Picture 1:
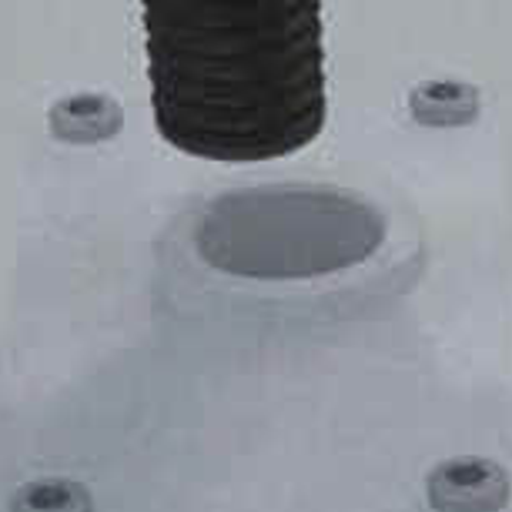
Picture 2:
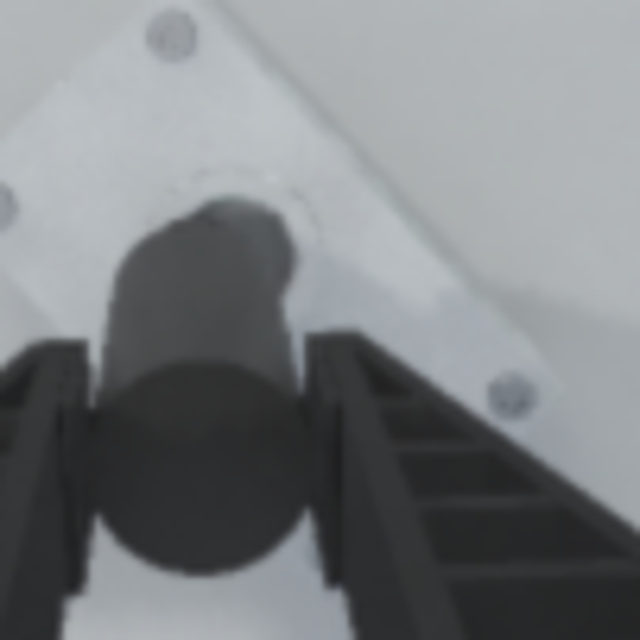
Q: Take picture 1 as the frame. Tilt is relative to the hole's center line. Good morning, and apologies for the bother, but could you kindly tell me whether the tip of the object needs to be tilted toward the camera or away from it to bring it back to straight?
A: Toward

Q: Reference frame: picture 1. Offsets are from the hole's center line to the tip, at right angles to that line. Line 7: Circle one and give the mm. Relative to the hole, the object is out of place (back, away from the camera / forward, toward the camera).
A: Back, away from the camera, 4 mm

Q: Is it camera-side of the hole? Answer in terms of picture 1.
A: No.

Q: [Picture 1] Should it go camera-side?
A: Yes.

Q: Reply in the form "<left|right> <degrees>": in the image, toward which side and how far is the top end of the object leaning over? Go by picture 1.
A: right 1.9

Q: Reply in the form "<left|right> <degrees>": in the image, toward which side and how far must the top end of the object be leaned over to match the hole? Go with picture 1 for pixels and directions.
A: left 1.9

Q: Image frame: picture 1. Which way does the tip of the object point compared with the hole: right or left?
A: Left

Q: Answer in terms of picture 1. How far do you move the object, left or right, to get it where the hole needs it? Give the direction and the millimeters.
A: 3 mm right

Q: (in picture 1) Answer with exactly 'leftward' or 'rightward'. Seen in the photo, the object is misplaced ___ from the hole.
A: leftward

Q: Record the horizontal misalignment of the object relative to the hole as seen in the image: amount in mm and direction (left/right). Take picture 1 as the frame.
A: 3 mm left
